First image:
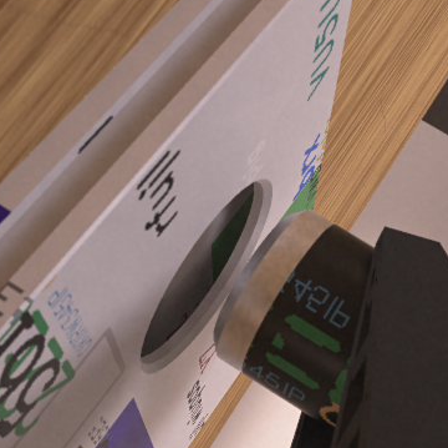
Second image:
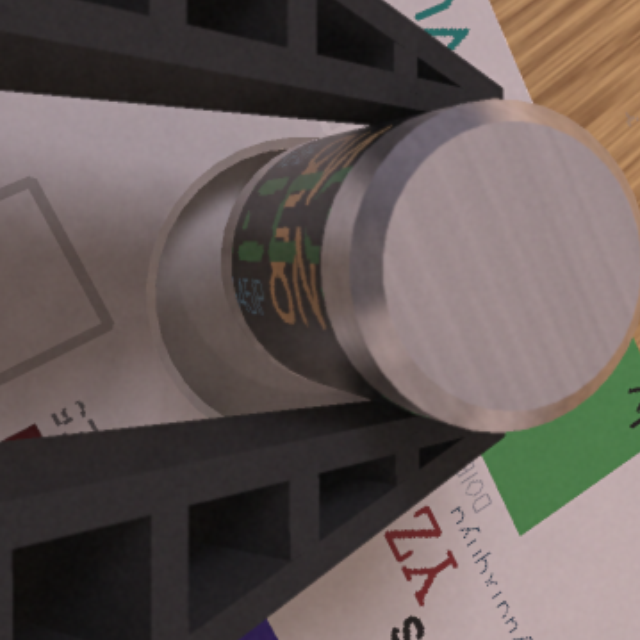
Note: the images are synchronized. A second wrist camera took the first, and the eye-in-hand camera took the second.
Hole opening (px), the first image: (210, 276)
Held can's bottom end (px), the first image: (256, 277)
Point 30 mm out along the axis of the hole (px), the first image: (366, 372)
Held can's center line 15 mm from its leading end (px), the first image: (334, 325)
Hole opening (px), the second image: (309, 291)
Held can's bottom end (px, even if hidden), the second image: (340, 260)
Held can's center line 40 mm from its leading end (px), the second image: (495, 265)
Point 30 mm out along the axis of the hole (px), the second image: (404, 299)
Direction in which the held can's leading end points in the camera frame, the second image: [-0.52, 0.00, 0.85]
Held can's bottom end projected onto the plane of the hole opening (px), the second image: (321, 259)
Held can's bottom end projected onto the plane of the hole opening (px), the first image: (221, 255)

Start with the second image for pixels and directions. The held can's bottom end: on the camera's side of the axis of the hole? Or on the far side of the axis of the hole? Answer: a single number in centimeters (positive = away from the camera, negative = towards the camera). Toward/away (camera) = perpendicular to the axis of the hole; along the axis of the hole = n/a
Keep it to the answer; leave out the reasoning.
0.12

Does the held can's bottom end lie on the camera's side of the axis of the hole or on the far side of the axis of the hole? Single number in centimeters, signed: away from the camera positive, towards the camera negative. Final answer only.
0.12
